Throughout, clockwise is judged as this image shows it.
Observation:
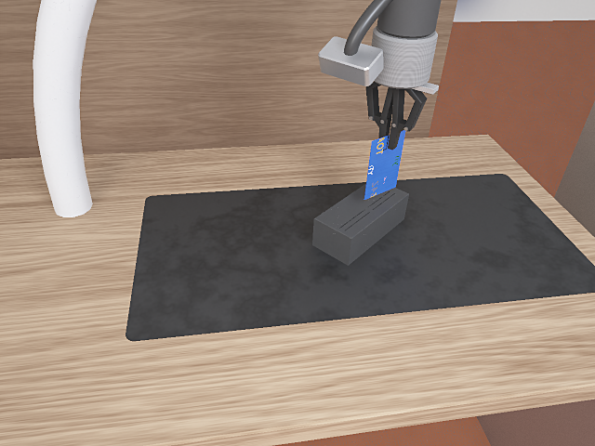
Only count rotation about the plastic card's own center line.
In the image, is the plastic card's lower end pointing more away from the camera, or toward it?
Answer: Away
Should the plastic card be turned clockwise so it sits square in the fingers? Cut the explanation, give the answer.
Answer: No
